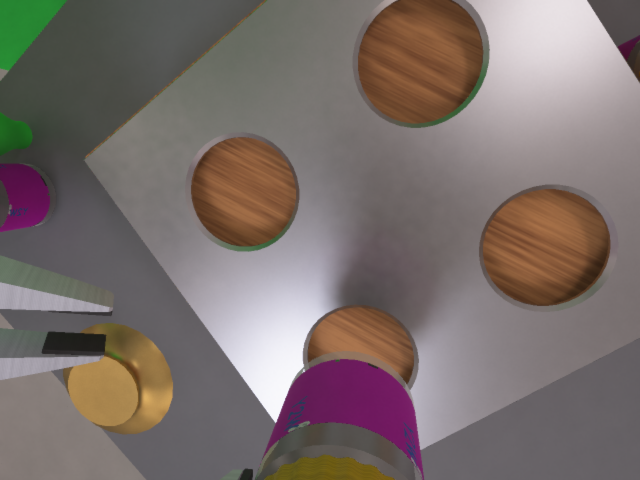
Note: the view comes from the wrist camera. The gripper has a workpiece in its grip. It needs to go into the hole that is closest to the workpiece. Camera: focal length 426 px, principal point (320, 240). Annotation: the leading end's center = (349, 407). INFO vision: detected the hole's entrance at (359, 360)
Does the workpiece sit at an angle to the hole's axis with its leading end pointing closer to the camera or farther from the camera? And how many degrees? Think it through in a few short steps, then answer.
If it were straight, the workpiece would be seen about 32° from end-on
It's seen about 34° from end-on
Its tail end leans 34 - 32 = 2° farther from the camera, so its leading end points closer to the camera
So: closer, 2°
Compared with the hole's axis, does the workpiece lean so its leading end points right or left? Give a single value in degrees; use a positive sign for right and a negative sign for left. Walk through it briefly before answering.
Leading end at (349, 407)
30 mm back along its center line: (342, 465)
If it were straight, that would be at (341, 462)
The difference has a component of 2.2 px right
At about 3.35 px/mm, that's 2.2 / 3.35 = 0.7 mm
Its tail end leans asin(0.7 / 30) = 1° that way, so its leading end points left
So: -1
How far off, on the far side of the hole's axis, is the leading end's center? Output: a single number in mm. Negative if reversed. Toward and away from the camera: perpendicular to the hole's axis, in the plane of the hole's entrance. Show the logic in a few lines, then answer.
Leading end at (349, 407), hole at (359, 360)
Gap along the axis ≈ 42.5 mm
Pushed straight in, it lands at (357, 356)
Its miss has a component of 3.3 px closer to the camera
Scale that way ≈ 1.99 px/mm
Offset = 3.3 / 1.99 = 1.7 mm
So: -1.7
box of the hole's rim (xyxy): [306, 309, 414, 409]
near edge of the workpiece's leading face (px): (357, 354)
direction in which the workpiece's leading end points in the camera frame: [0.14, -0.21, 0.97]
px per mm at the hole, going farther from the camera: 2.0
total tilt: 2°
